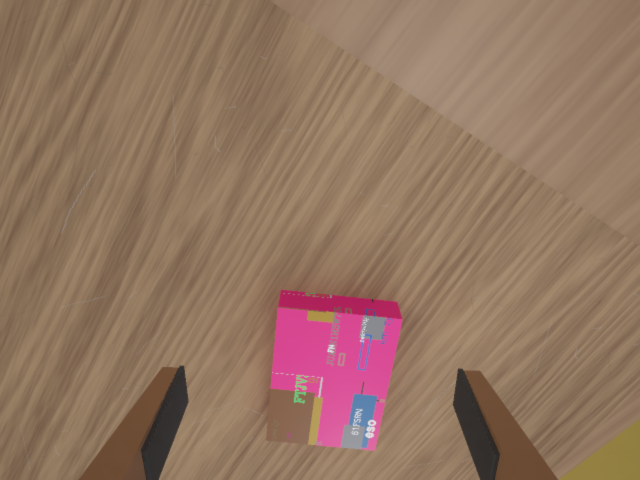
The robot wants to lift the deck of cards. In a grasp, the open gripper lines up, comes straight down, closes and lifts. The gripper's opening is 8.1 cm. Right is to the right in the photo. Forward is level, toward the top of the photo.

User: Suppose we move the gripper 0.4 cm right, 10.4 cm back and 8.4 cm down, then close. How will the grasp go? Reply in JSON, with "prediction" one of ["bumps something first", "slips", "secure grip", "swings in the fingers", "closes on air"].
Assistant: {"prediction": "secure grip"}
